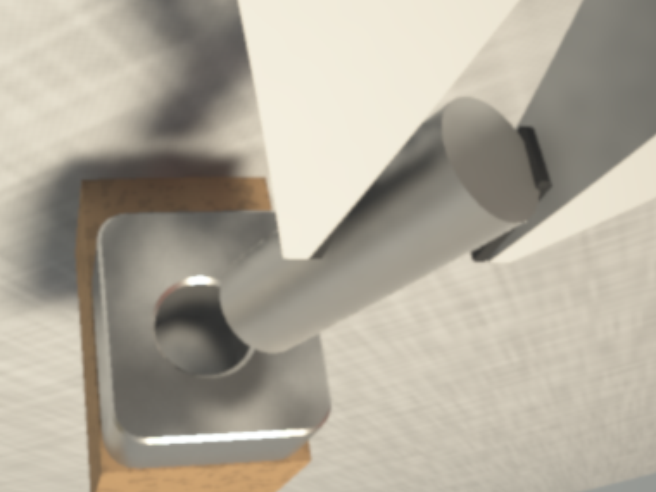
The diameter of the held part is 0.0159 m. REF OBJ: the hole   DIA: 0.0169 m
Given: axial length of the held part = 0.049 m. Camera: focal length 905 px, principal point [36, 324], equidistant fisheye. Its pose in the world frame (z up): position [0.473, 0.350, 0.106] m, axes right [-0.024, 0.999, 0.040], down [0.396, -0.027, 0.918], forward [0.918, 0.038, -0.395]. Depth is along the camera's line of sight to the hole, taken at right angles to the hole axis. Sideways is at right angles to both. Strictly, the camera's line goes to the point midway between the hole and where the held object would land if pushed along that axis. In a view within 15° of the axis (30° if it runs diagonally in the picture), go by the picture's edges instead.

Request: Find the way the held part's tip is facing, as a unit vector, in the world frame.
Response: [0.95, -0.31, -0.08]
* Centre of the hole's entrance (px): [205, 326]
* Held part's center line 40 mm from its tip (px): [440, 192]
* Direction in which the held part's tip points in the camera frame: [-0.33, 0.31, 0.89]
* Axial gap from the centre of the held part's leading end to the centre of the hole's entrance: 14.7 mm

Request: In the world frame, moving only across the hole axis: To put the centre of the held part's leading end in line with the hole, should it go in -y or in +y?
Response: -y
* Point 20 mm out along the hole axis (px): [228, 273]

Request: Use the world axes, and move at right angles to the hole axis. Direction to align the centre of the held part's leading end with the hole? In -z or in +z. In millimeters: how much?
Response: -z, 2.6 mm
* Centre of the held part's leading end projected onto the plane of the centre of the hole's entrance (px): [244, 339]

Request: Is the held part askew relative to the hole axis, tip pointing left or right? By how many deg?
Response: Left, 19°

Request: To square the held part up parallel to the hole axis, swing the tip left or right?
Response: Right
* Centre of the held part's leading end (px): [264, 303]
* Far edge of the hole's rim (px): [225, 286]
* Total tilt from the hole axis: 20°
